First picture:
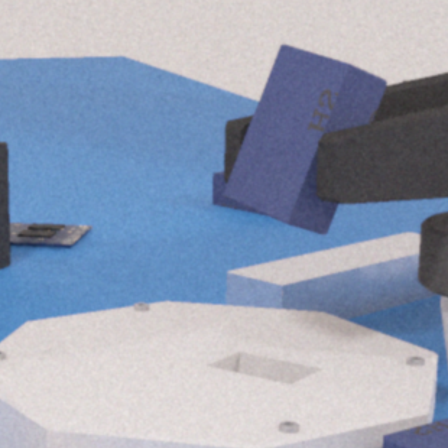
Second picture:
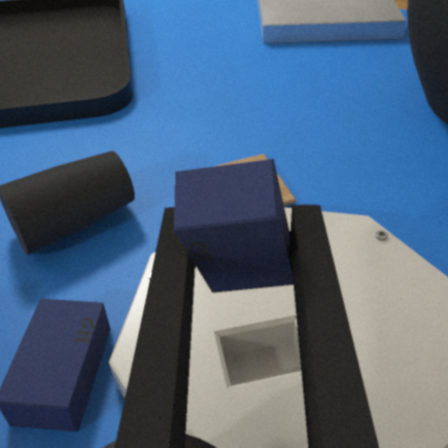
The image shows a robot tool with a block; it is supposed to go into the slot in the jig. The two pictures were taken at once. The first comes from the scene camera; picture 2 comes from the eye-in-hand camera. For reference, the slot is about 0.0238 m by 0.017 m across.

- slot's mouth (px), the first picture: (263, 363)
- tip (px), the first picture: (273, 216)
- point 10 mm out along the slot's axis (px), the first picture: (264, 322)
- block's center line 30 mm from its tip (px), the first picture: (323, 88)
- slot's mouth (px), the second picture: (264, 349)
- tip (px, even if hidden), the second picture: (252, 263)
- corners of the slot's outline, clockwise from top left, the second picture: (218, 334), (294, 318), (312, 366), (230, 383)
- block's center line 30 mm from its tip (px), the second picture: (230, 207)
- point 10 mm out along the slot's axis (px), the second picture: (264, 329)
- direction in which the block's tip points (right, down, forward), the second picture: [0.17, 0.49, 0.86]
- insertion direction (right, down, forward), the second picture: [0.02, 0.75, 0.66]
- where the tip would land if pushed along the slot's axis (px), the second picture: (252, 345)
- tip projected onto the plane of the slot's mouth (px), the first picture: (269, 368)
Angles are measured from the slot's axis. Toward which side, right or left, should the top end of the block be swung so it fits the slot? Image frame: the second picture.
right
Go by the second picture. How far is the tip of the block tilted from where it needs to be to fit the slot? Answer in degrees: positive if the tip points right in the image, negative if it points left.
+8°
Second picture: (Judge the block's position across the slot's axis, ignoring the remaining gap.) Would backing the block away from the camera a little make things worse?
Yes
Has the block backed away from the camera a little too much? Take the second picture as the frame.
Yes
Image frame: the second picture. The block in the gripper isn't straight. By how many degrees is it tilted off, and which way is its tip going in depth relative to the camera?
19°, tip away from the camera
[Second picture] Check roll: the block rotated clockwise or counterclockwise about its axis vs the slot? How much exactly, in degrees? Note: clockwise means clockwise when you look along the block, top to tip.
clockwise, 12°
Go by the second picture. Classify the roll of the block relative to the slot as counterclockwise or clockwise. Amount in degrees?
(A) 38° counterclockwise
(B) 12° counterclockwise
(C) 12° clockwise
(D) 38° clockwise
C
